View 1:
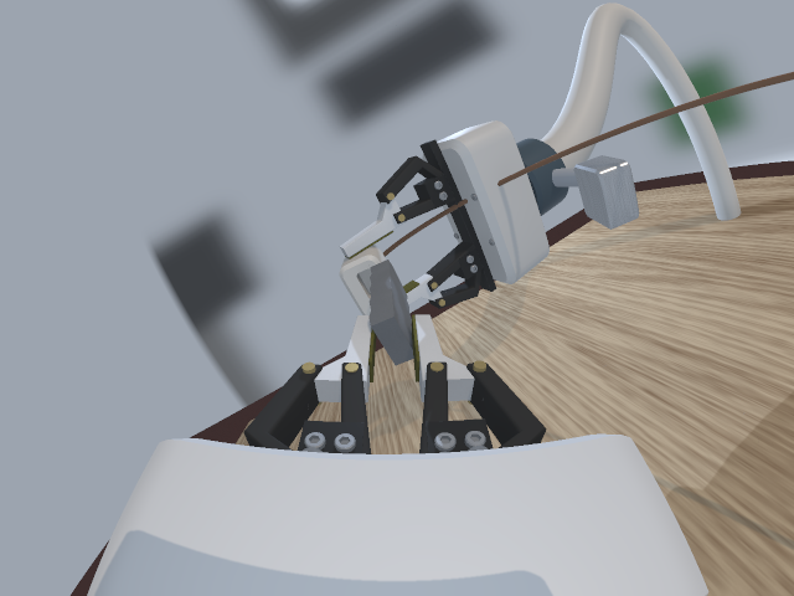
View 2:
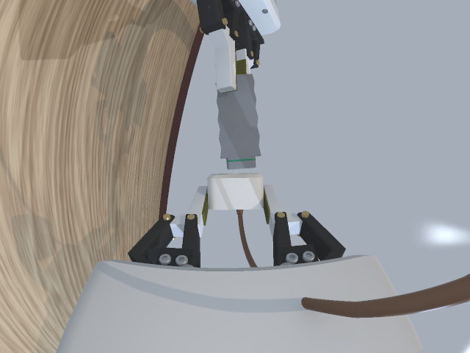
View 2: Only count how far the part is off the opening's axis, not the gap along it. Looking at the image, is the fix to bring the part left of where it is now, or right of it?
The fix is to bring it left.

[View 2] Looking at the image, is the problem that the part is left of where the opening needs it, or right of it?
It's right of it.

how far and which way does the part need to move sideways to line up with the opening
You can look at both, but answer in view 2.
1.6 mm left

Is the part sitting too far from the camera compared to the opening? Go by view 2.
No

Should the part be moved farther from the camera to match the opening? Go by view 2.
Yes

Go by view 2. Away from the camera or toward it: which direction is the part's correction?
Away from the camera.

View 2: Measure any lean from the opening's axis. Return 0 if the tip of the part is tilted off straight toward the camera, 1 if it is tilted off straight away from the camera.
1

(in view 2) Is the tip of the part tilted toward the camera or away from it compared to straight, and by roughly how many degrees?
Away from the camera, 2°

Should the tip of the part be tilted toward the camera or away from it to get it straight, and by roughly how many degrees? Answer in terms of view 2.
Toward the camera, 2°

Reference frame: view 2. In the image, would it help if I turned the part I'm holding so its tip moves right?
No

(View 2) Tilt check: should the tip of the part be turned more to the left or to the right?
left

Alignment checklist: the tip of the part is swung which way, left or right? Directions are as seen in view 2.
right
